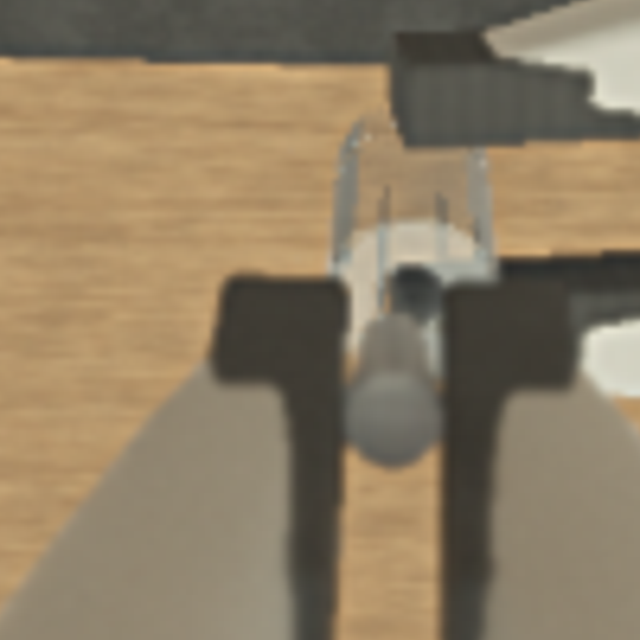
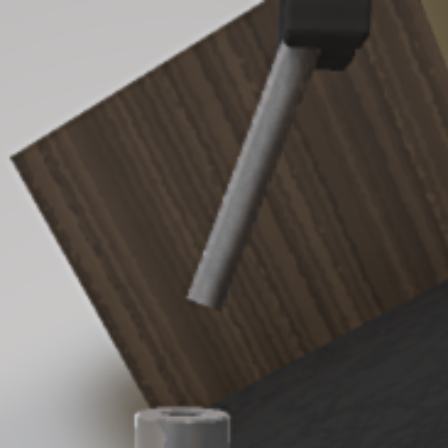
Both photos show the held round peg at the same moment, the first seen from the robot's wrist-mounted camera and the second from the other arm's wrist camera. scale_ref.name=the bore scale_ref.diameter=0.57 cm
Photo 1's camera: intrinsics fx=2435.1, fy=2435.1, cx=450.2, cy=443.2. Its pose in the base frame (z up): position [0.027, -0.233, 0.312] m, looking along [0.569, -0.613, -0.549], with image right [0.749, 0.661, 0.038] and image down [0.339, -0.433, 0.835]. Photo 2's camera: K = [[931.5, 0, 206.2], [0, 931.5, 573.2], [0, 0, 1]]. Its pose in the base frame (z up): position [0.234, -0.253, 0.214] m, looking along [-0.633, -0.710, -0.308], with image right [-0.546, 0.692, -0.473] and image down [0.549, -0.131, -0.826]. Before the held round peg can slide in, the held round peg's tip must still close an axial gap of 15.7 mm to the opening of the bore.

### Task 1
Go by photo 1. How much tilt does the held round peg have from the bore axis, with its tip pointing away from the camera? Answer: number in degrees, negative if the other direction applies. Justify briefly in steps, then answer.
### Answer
If it were straight, the held round peg would be seen about 25° from end-on
It's seen about 5° from end-on
Its back end leans 25 - 5 = 20° closer to the camera, so its tip points farther from the camera
Answer: 20

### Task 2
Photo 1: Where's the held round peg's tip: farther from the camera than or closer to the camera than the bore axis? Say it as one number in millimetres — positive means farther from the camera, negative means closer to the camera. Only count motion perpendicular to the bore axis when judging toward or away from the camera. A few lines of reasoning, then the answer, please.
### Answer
Photo 1: tip at (393, 348), bore at (411, 300)
Photo 2: tip at (204, 304), bore at (182, 413)
Let g be the gap along the axis, d the offset away from photo 1's camera, and s the offset to the right in photo 1
s ≈ -1.4 mm
In photo 1 it looks 3.7 mm out along the axis: 0.41 g + 0.91 d + 0.01 s = 3.7
In photo 2 it looks 15.8 mm out along the axis: 0.99 g - 0.14 s = 15.8
Solving: g = 15.8 mm, d = -3.0 mm
Answer: -3.0
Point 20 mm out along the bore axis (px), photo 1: (410, 409)
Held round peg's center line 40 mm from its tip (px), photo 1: (393, 404)
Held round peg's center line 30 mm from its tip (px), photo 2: (283, 93)
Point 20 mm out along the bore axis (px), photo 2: (183, 273)
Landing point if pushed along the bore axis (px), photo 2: (202, 412)
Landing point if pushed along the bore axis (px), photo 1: (395, 265)
